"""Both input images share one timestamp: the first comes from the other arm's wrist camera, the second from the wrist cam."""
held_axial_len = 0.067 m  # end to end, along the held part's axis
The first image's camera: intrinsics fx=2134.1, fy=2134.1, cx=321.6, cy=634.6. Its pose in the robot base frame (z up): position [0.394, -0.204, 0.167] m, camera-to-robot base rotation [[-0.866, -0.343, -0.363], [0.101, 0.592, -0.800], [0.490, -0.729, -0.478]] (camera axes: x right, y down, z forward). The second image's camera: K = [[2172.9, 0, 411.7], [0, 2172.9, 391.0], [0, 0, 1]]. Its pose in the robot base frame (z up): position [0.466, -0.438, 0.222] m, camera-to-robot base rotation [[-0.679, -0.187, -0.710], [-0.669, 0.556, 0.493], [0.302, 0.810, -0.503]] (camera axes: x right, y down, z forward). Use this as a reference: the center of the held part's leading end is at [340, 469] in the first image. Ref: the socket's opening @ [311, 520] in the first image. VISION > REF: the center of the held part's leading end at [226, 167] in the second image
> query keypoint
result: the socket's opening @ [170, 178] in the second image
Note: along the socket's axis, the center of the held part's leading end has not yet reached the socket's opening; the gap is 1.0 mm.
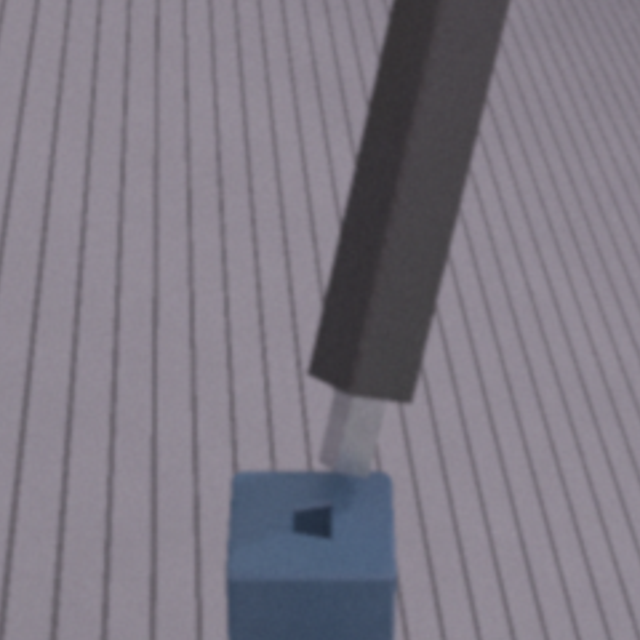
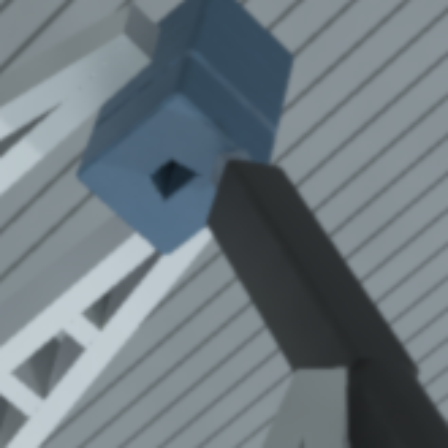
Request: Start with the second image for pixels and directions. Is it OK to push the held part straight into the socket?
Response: Not yet. Swing the held part's back end 22° left and 11° farther from the camera, pivoting on its leading end. Turn it 27° clockwise, as seen from its back end. Shift the held part 4.7 mm left and 3.5 mm farther from the camera. Then guide it straight in.
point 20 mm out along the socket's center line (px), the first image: [310, 272]
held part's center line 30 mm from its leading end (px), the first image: [435, 65]
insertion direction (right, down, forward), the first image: [0.00, 0.80, 0.59]
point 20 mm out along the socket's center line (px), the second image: [133, 303]
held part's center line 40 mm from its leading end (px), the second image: [369, 394]
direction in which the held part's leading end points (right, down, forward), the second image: [-0.35, -0.52, 0.78]
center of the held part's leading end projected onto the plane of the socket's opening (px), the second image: [227, 162]
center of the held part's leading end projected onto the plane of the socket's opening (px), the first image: [340, 480]

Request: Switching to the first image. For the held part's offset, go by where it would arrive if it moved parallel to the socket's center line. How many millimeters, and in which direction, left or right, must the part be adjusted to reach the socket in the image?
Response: 2.1 mm, left

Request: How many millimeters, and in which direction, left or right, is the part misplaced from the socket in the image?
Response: 2.1 mm, right

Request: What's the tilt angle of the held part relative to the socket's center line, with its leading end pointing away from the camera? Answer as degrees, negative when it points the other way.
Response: -21

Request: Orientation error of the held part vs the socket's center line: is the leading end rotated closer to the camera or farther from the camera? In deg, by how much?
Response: closer, 21°
